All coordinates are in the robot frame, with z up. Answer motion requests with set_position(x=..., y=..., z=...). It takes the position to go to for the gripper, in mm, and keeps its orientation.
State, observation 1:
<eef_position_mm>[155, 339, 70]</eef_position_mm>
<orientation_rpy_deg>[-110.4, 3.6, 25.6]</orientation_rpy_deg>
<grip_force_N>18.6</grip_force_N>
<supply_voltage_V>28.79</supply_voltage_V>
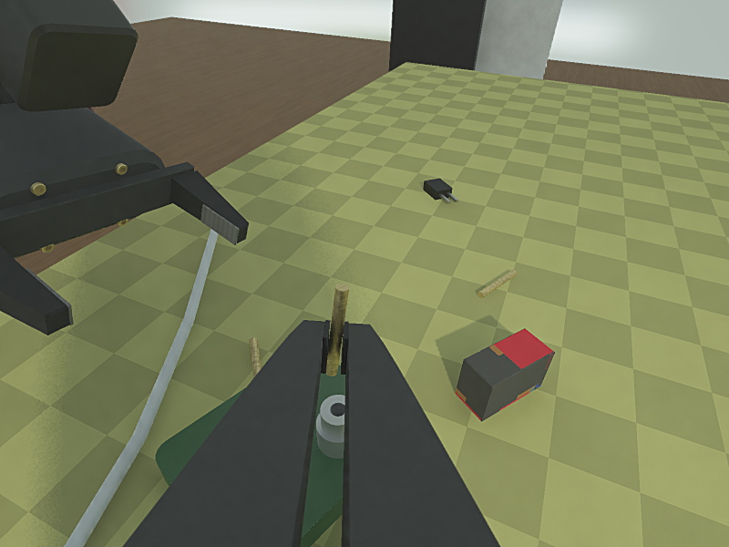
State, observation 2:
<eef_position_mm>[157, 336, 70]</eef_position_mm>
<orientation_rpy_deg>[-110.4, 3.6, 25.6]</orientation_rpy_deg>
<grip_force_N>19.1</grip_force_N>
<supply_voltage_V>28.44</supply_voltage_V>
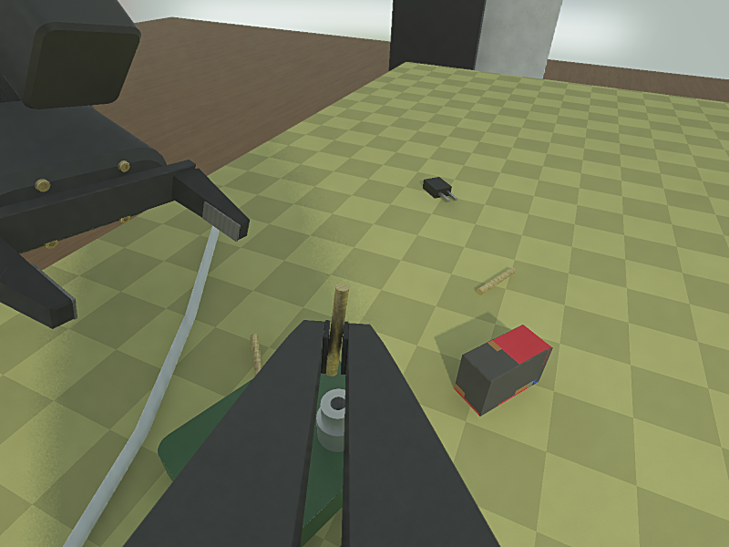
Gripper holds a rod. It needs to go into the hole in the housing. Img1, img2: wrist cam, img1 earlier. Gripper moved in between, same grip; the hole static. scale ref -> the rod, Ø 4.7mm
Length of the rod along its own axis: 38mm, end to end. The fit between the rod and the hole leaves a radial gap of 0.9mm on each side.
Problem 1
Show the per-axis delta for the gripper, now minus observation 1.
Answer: [2, -3, 0]

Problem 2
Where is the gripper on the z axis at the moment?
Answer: 70
